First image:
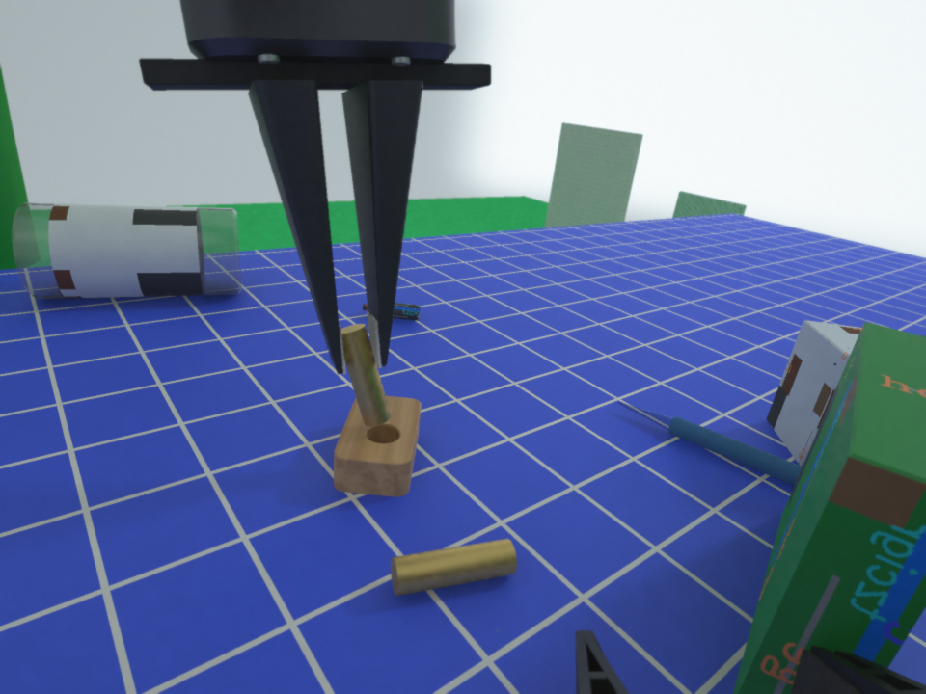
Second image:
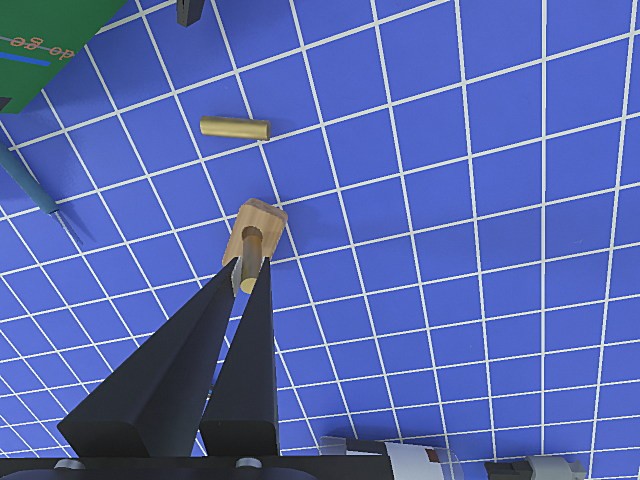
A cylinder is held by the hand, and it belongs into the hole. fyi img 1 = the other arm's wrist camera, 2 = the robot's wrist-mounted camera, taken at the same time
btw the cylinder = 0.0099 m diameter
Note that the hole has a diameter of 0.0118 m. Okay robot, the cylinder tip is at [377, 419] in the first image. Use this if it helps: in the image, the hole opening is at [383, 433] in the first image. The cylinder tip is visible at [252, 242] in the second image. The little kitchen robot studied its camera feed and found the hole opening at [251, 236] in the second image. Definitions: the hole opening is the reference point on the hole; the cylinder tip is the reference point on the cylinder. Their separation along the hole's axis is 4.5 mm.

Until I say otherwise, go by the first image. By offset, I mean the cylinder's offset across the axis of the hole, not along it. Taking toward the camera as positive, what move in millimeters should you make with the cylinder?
1.7 mm
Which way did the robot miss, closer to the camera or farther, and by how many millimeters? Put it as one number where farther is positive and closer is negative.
+1.7 mm
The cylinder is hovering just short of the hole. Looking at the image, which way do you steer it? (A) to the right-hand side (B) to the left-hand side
A
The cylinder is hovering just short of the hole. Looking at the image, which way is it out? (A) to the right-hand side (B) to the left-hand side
B
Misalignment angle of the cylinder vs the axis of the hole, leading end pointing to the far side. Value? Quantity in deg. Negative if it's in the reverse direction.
-9
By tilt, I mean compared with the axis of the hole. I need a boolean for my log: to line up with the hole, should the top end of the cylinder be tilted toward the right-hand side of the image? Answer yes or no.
yes
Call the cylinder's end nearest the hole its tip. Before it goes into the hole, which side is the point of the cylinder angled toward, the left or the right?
It's angled toward the right.
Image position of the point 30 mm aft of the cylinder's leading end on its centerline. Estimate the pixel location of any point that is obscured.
[353, 339]
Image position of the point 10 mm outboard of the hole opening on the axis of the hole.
[384, 408]
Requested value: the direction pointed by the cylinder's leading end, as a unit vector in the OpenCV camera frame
[0.22, 0.93, 0.30]
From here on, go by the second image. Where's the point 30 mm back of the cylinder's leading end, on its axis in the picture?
[251, 280]
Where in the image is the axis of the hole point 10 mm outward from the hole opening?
[246, 243]
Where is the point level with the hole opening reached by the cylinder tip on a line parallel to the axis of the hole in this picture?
[254, 239]
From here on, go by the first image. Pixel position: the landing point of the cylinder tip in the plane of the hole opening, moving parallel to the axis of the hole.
[377, 430]
